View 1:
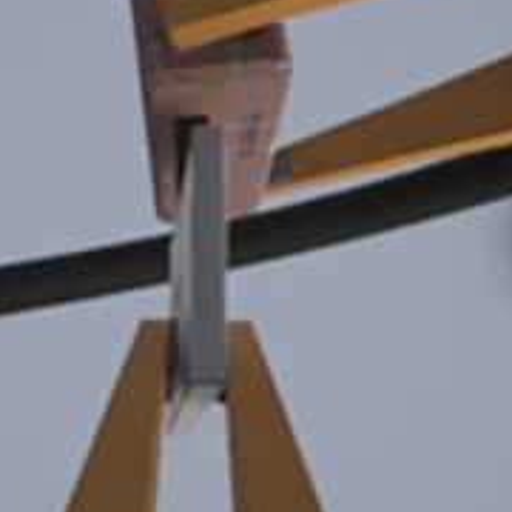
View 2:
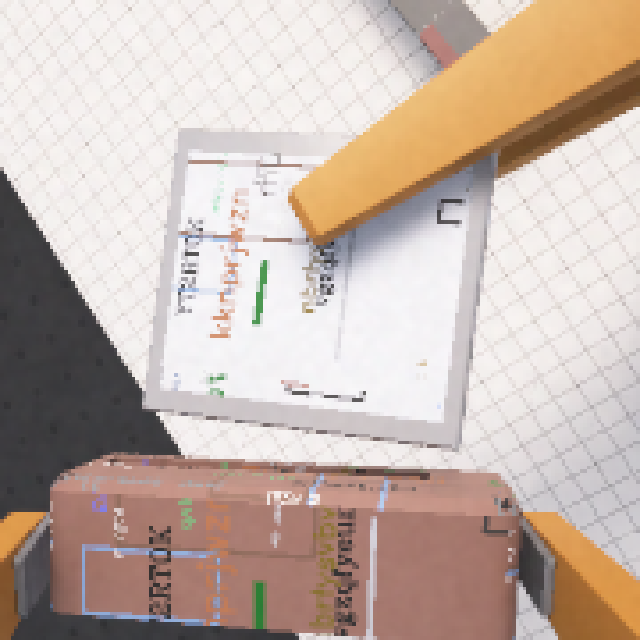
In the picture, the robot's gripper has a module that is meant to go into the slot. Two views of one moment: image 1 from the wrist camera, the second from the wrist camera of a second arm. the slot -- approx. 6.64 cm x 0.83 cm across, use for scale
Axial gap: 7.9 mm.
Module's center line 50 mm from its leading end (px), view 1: [192, 377]
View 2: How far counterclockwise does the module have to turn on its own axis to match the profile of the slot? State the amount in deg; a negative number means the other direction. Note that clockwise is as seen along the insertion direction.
+6
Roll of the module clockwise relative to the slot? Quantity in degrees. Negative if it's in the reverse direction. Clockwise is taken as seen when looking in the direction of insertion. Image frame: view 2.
+6
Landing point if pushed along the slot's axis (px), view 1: [190, 166]
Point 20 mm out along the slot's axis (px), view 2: [267, 369]
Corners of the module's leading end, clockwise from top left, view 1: [196, 124], [222, 126], [192, 242], [173, 241]
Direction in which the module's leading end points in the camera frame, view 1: [0.01, -0.92, 0.40]
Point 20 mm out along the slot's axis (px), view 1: [200, 242]
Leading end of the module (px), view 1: [194, 192]
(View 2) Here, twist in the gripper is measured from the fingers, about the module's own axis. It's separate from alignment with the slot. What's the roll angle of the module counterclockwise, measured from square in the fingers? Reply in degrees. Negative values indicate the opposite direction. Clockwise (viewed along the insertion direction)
-6
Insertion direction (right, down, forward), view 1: [-0.13, -0.94, 0.32]
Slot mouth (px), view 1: [191, 175]
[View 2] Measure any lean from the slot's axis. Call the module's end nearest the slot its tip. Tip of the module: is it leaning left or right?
Left.
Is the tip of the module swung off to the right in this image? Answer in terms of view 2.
No.
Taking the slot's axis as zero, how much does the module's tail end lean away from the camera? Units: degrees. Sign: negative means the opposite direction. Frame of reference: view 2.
+7
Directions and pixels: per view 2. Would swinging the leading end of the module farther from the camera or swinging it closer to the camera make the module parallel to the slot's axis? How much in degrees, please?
Farther, 7°
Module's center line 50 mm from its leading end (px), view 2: [327, 184]
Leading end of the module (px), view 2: [295, 430]
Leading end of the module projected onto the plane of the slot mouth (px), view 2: [294, 468]
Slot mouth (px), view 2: [265, 467]
